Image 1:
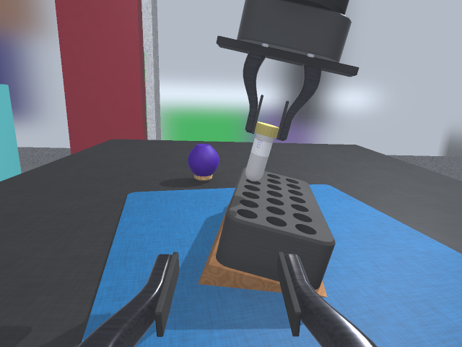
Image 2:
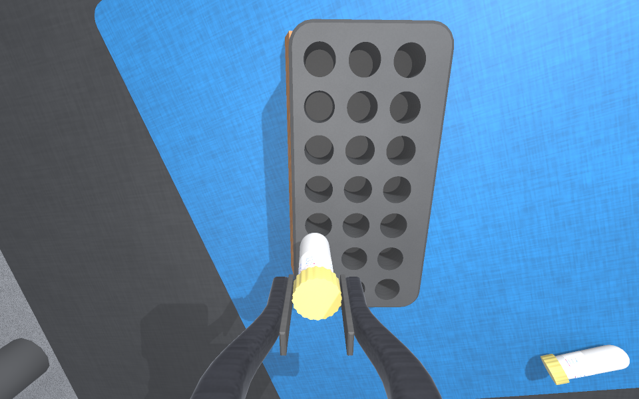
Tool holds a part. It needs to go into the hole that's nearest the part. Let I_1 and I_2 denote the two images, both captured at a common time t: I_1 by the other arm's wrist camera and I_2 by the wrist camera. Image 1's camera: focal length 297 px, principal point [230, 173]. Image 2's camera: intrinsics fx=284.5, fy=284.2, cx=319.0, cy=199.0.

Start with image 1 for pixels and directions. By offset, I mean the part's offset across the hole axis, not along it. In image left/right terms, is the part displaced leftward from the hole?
Yes
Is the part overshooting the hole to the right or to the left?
left
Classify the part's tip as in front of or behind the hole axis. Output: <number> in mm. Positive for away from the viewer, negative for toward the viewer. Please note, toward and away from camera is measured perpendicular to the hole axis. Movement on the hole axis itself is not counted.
-2.9
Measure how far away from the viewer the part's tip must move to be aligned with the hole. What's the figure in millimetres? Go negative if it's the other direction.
+2.9
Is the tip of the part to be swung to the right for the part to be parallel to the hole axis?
yes
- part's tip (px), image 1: [251, 180]
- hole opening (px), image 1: [250, 195]
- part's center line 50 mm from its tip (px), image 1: [268, 125]
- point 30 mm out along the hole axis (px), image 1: [259, 163]
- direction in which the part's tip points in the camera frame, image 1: [-0.25, 0.93, 0.26]
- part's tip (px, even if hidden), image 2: [314, 240]
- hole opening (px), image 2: [318, 225]
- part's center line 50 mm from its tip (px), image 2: [317, 299]
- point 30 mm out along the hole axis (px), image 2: [318, 249]
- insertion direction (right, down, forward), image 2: [-0.01, -0.32, 0.95]
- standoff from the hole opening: 14.3 mm
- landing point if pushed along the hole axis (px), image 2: [314, 230]
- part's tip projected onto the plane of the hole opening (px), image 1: [248, 195]
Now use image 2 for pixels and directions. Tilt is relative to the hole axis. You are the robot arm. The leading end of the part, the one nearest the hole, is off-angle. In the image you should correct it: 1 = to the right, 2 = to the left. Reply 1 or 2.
1
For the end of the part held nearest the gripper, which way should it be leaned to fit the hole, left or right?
left
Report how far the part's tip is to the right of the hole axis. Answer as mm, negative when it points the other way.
-2.3
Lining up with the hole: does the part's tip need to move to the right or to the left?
right
